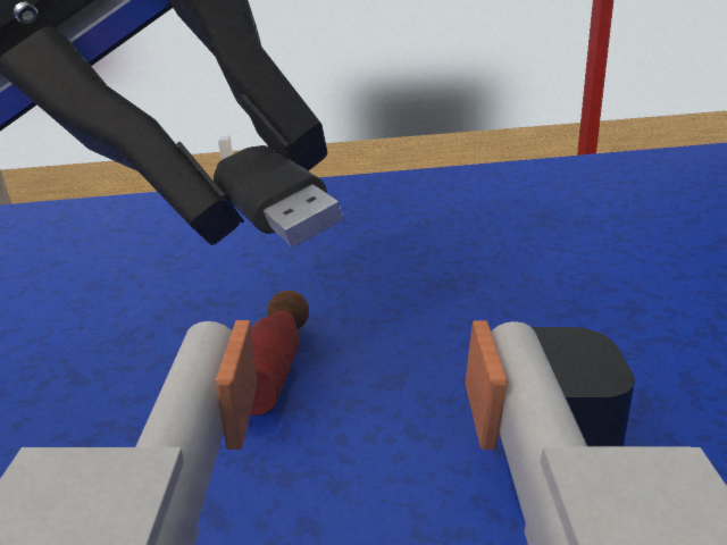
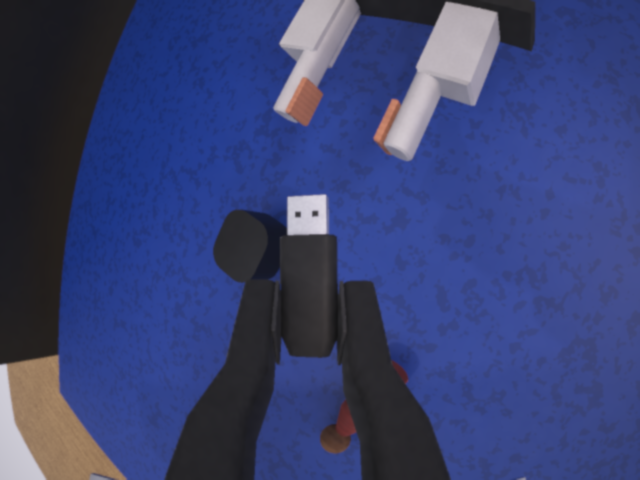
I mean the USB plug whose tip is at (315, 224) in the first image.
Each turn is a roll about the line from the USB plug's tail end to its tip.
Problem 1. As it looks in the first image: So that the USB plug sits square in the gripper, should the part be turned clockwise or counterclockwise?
counterclockwise
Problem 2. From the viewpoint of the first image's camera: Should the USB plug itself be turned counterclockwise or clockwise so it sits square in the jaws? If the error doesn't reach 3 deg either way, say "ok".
counterclockwise
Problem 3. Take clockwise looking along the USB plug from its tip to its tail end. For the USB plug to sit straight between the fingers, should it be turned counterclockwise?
yes
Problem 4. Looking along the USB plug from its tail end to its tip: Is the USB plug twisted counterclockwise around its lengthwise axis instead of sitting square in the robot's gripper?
yes
